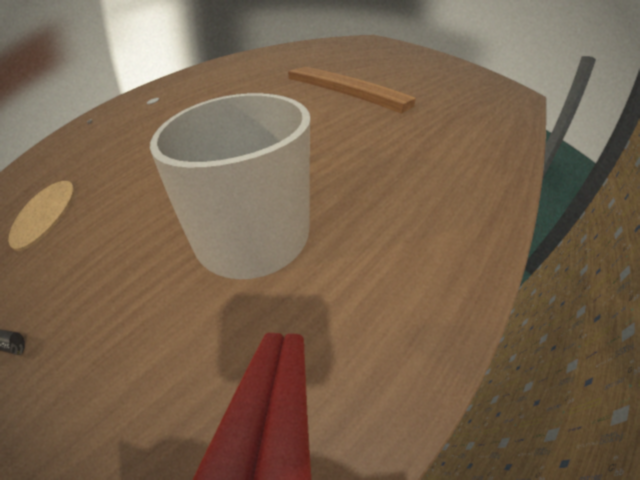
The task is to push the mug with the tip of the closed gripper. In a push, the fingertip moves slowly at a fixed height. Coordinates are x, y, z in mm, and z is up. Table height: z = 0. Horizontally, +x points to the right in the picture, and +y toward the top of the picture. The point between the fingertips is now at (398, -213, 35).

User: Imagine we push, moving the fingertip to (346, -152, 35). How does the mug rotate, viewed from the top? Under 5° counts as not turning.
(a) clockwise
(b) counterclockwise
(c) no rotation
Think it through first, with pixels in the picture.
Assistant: The push goes from (284, 340) to (193, 218).
In the picture, it goes mostly up.
The center of mass is at (239, 184). Projected to the push's height, it's at (238, 180).
The push's line passes left of the center of mass.
Pushing up, left of the center of mass, turns it clockwise.
Answer: a

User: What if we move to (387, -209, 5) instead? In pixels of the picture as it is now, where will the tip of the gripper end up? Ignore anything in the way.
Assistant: (266, 352)

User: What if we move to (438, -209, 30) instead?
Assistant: (387, 335)

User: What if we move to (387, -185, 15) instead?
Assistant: (267, 298)

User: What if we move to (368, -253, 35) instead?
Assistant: (188, 438)

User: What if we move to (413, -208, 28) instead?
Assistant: (324, 334)

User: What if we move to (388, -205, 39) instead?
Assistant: (256, 315)

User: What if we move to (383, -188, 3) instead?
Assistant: (262, 313)

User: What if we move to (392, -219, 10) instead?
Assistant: (272, 371)
